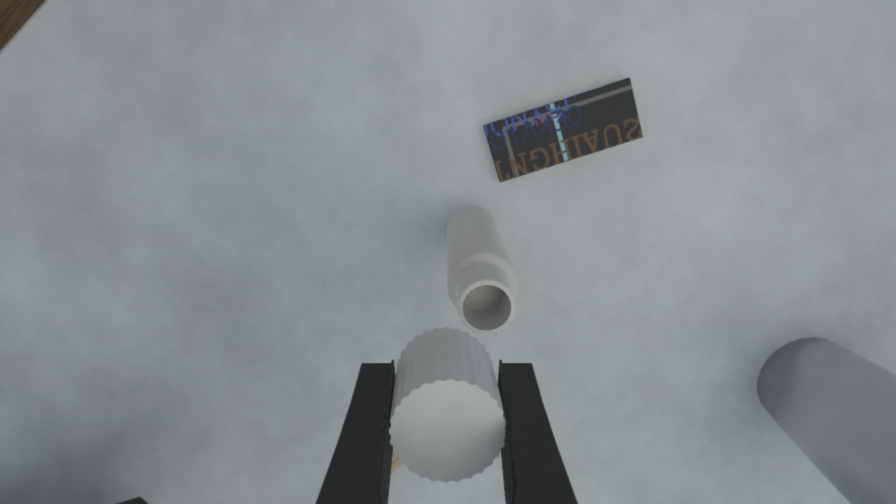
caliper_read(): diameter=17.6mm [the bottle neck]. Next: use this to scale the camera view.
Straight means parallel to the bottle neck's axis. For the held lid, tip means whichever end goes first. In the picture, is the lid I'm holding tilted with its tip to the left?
Yes

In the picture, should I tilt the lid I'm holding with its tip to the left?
No

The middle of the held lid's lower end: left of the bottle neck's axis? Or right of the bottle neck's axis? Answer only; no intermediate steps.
Left

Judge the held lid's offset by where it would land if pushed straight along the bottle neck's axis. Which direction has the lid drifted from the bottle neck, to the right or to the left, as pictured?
It has drifted to the left.

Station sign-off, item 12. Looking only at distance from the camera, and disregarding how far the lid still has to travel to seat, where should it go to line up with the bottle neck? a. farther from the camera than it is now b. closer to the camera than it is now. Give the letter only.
b

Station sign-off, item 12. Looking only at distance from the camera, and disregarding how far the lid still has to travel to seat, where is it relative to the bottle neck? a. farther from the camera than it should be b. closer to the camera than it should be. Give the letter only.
a

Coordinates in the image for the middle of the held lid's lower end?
(444, 371)

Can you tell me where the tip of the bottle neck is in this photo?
(486, 308)

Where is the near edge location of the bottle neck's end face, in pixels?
(484, 279)

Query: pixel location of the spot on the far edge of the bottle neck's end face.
(489, 335)

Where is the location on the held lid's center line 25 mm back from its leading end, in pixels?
(447, 430)

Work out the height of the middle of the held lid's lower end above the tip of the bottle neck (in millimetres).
29 mm

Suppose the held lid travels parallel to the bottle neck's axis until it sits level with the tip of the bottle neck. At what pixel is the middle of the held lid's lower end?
(445, 325)

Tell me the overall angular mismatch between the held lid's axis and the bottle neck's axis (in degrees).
2°
